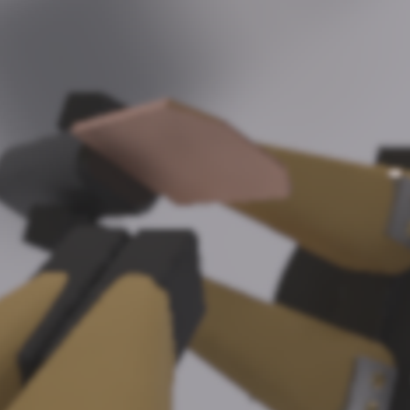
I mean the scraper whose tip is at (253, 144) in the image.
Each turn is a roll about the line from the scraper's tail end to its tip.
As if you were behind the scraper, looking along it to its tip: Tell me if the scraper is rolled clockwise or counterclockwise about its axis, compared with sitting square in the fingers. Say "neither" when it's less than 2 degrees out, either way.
Counterclockwise

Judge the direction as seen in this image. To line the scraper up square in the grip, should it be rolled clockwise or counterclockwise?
Counterclockwise

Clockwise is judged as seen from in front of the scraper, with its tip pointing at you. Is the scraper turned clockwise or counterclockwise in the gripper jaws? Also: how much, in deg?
13 degrees clockwise

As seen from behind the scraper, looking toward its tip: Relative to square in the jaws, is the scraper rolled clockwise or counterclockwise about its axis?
Counterclockwise
